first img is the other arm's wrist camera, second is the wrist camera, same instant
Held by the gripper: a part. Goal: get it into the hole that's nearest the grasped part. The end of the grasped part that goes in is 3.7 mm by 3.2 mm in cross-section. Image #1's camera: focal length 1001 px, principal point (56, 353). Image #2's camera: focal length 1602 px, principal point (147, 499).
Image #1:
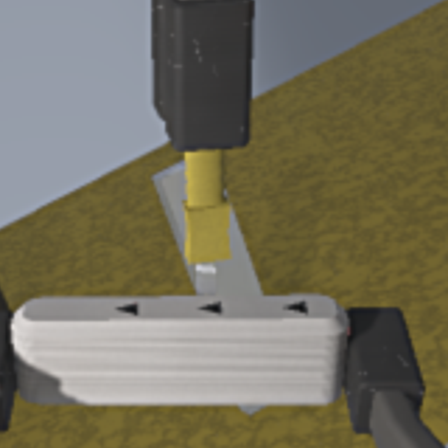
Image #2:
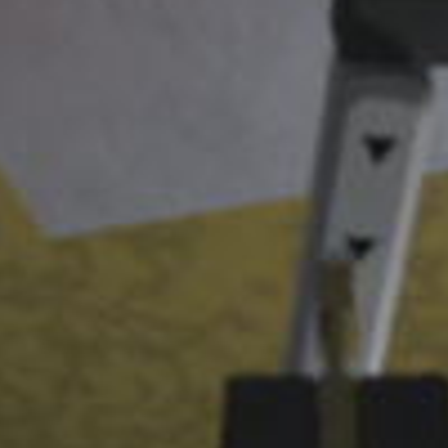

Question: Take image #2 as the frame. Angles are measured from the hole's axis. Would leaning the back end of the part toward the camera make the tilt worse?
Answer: No

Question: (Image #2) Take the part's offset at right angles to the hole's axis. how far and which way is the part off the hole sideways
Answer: 3 mm left

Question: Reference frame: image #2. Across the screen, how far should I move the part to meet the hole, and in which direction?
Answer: 3 mm to the right

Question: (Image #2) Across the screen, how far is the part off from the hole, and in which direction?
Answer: 3 mm to the left
